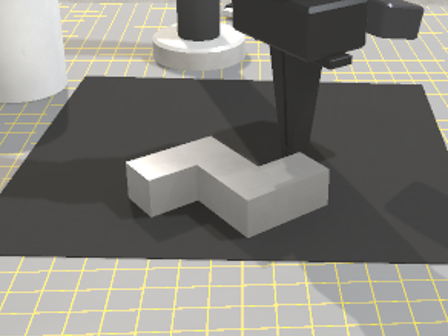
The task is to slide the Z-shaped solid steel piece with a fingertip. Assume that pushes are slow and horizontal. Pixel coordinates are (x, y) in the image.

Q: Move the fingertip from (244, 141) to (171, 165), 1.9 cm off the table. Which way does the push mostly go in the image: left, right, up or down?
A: left

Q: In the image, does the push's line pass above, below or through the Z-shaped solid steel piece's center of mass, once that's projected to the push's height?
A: Above it

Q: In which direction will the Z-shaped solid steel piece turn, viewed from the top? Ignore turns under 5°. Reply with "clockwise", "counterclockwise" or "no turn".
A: counterclockwise
